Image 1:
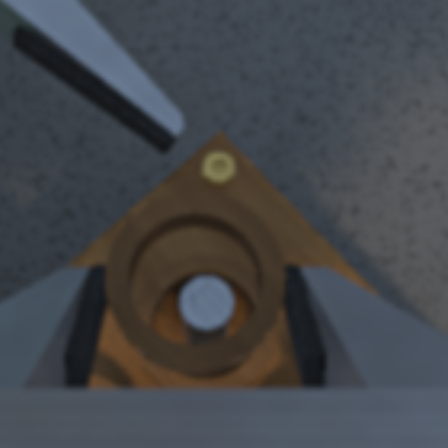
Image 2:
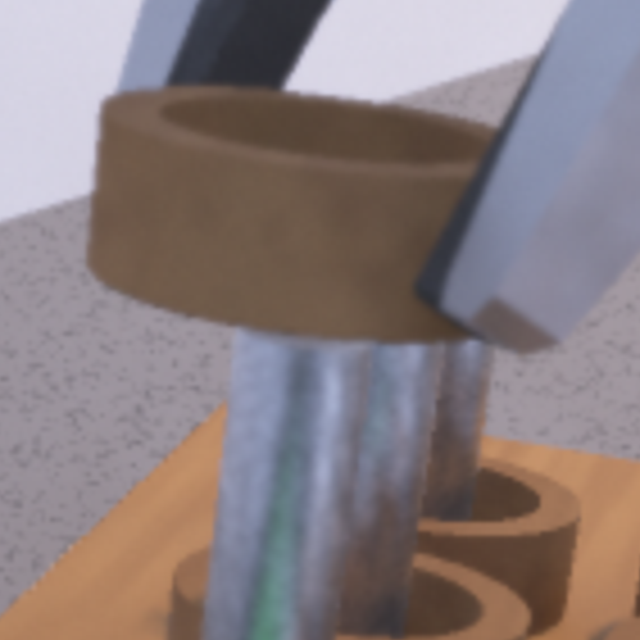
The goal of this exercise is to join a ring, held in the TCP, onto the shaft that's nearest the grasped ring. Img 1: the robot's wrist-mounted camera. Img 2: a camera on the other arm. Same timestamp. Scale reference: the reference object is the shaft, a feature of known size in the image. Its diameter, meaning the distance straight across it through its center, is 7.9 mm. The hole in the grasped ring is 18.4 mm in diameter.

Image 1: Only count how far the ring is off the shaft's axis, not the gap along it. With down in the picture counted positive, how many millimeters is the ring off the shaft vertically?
-1.5 mm
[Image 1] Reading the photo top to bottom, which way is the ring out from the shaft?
Toward the top
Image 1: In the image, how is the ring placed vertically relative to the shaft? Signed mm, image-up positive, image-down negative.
+1.5 mm
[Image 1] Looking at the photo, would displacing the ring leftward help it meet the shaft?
No
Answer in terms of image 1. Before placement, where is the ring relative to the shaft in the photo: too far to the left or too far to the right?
It's too far to the left.
